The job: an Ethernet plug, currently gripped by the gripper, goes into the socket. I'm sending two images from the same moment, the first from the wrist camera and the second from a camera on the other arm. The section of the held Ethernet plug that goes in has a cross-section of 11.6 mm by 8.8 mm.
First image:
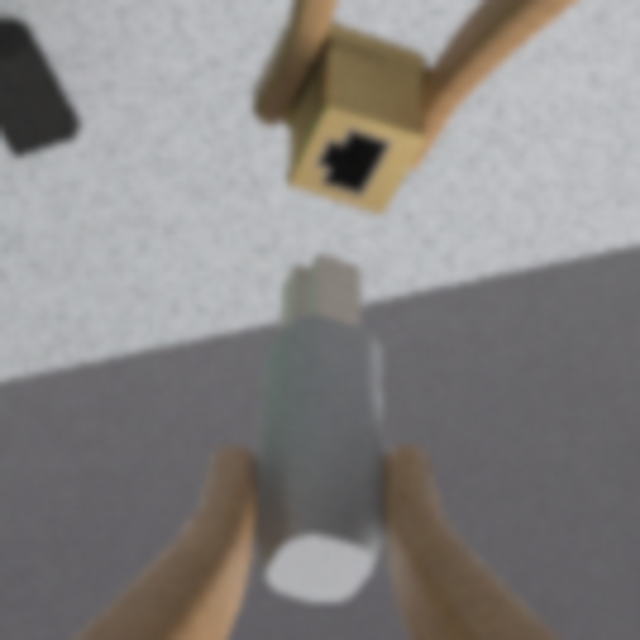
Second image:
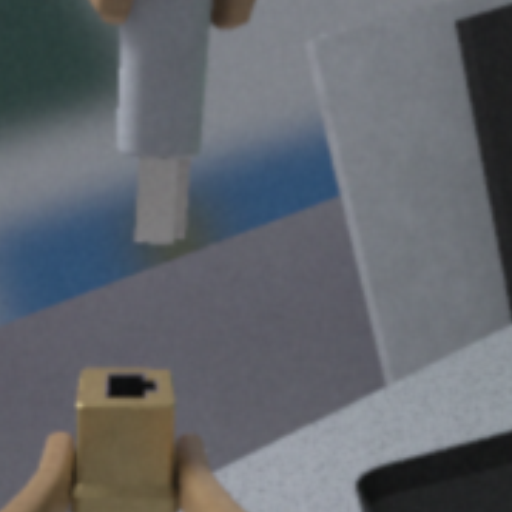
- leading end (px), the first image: (322, 285)
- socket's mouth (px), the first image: (355, 162)
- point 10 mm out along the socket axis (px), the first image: (356, 202)
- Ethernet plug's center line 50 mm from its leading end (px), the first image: (319, 562)
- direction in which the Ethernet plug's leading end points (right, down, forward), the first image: [-0.02, -0.63, 0.78]
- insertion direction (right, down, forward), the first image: [-0.02, -0.68, 0.73]
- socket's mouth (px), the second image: (126, 385)
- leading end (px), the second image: (154, 234)
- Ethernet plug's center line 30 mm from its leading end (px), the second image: (163, 62)
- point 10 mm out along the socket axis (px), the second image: (126, 335)
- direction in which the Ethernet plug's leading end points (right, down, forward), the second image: [-0.05, 0.94, 0.35]
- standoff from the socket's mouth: 28.9 mm
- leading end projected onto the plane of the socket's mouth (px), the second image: (151, 381)
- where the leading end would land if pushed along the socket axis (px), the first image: (323, 162)
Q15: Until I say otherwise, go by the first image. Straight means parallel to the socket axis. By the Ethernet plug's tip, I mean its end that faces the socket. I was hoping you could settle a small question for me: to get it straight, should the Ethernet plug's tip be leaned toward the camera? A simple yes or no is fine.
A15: Yes
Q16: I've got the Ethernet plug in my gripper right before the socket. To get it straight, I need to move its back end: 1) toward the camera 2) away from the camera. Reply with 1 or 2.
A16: 2
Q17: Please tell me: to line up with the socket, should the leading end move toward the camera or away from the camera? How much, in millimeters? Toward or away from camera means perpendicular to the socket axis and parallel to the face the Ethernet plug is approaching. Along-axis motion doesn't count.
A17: 0.0 mm
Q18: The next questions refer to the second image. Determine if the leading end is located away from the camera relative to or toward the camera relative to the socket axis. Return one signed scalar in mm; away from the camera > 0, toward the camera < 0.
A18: 2.1
